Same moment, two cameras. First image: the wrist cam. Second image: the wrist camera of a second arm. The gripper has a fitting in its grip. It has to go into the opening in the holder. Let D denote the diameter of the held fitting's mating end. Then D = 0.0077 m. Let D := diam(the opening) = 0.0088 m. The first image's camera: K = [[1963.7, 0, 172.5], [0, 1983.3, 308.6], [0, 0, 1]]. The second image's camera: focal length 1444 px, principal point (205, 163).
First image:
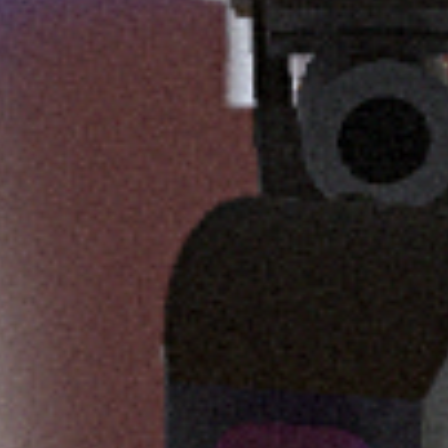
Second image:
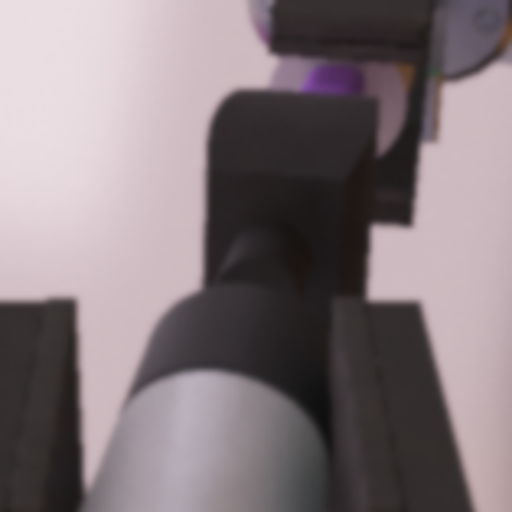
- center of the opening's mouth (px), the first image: (384, 140)
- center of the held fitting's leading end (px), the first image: (354, 232)
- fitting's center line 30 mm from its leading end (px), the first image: (316, 386)
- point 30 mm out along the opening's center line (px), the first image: (415, 268)
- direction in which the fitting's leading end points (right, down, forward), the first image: [0.17, -0.40, 0.90]
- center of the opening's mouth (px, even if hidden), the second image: (244, 371)
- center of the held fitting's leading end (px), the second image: (256, 294)
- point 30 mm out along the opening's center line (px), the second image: (291, 198)
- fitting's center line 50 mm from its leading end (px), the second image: (316, 148)
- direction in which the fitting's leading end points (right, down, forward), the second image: [-0.18, 0.27, -0.95]
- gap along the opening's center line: 18.5 mm
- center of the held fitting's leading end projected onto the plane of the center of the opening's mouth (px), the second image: (222, 413)
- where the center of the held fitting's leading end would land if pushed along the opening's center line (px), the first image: (340, 156)

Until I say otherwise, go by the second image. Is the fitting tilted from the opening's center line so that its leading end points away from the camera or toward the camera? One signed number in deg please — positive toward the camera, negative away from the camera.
9

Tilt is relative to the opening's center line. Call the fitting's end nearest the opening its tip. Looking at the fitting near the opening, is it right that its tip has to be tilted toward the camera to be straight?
No

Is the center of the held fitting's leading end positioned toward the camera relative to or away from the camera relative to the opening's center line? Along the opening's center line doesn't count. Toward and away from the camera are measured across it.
away

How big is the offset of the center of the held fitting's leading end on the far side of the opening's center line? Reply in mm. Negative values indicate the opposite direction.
4.3

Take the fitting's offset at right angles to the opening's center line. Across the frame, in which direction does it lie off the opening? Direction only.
left

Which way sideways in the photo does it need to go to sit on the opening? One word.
right

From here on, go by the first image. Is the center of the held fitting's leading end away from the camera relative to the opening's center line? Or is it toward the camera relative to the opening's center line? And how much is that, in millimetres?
away, 0.6 mm

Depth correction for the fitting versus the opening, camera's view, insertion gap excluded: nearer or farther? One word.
nearer
